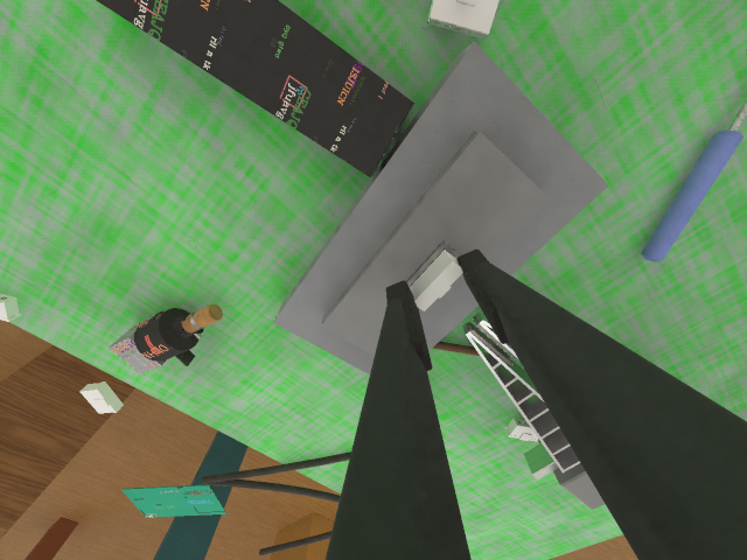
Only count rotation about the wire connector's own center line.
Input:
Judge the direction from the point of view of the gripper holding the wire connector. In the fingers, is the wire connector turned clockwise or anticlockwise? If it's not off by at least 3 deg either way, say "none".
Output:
Anticlockwise
